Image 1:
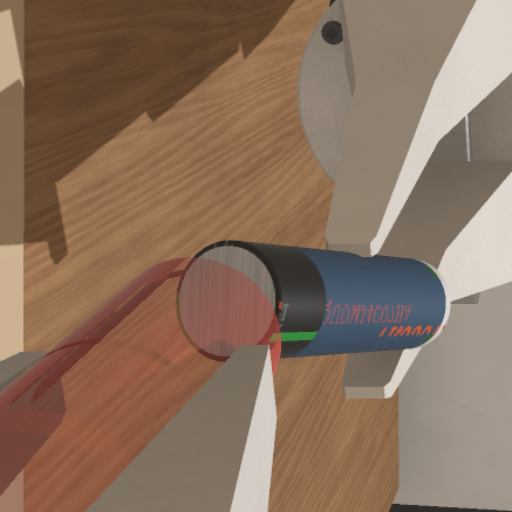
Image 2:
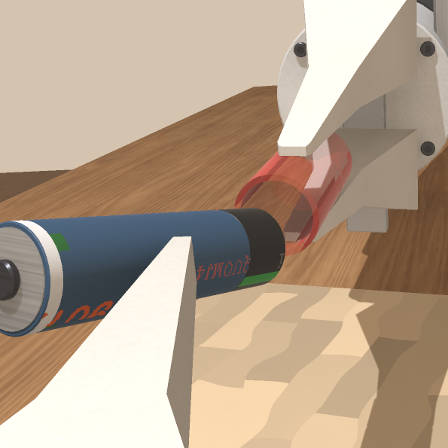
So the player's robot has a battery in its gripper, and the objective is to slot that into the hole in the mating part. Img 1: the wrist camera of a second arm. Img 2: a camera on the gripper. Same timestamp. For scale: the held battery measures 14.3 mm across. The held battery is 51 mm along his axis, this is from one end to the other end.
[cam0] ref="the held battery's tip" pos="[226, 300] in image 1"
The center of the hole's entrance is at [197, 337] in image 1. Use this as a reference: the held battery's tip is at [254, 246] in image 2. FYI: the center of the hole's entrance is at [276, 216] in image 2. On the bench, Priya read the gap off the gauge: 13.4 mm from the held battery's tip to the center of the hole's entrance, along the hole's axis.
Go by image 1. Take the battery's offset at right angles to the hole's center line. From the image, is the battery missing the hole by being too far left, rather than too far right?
Yes
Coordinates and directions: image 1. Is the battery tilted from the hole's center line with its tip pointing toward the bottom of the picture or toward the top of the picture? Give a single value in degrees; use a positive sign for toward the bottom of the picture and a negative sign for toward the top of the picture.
-19
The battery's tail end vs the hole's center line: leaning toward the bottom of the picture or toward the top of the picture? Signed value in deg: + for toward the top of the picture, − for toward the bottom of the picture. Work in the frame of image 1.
-19
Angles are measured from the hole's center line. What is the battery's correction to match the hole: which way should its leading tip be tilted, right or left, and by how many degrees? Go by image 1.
Right, 18 degrees
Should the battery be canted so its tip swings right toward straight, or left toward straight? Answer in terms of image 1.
Right
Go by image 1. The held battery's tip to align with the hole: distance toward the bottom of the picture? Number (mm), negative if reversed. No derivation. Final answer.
-0.5
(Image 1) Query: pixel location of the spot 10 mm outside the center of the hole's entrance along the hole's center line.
[224, 306]
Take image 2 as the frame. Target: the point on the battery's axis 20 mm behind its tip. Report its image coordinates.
[178, 256]
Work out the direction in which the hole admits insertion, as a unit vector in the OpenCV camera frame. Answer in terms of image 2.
[0.16, -0.31, 0.94]
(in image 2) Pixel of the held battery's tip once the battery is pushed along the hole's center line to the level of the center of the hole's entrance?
[274, 219]
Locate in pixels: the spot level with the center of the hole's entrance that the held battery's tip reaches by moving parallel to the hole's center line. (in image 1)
[190, 342]
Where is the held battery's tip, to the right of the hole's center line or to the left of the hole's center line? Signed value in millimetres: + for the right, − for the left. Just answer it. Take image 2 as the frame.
-0.5
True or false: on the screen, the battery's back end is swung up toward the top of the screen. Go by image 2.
True
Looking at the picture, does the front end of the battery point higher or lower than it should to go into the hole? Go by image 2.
lower
